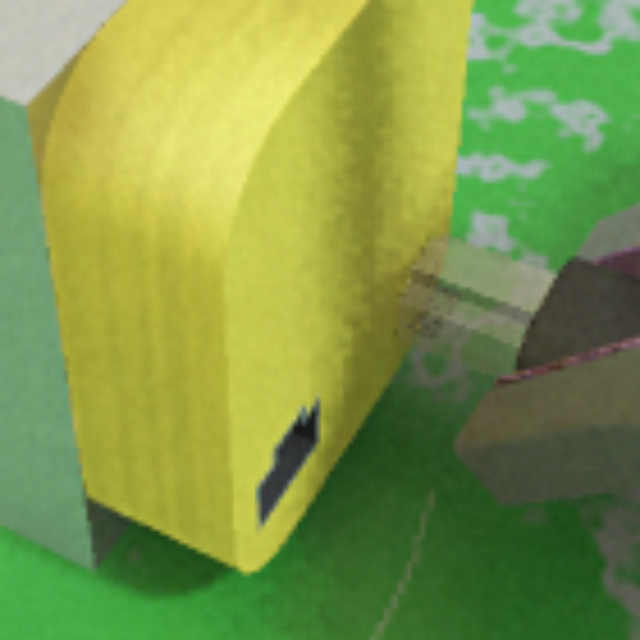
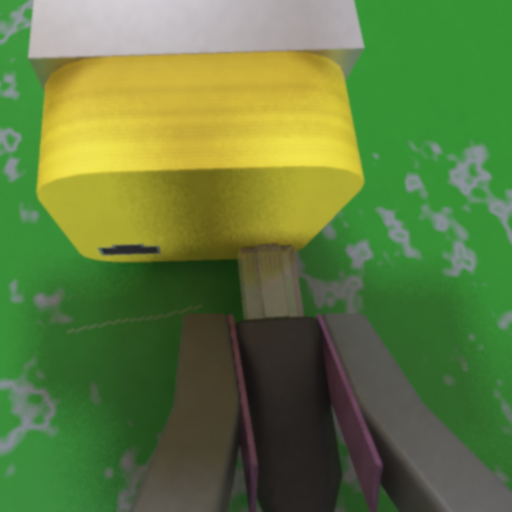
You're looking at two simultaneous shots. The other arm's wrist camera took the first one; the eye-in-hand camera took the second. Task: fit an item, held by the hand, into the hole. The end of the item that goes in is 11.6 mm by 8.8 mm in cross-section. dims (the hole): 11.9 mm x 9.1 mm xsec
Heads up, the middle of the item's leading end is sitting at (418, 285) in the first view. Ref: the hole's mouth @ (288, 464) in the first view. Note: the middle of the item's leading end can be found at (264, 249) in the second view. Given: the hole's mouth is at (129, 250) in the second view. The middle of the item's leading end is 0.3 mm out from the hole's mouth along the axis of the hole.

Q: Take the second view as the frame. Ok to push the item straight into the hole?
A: No. Shift the item 29.8 mm left and 3.1 mm toward the camera. Then guide it straight in.
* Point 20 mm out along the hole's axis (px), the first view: (464, 543)
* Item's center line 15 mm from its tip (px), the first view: (541, 331)
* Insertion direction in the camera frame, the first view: [-0.87, -0.36, 0.34]
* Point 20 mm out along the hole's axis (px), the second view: (129, 349)
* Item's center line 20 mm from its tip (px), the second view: (276, 346)
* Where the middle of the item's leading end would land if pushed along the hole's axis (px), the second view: (264, 248)
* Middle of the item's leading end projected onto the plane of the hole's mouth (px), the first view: (415, 284)
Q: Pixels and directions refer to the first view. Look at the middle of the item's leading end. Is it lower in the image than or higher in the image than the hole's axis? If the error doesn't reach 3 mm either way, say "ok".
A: Higher
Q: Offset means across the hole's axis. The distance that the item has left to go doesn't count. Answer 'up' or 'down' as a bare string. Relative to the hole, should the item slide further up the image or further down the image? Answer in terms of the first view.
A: down
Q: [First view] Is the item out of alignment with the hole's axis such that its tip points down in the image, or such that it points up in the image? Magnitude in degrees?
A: 1° down
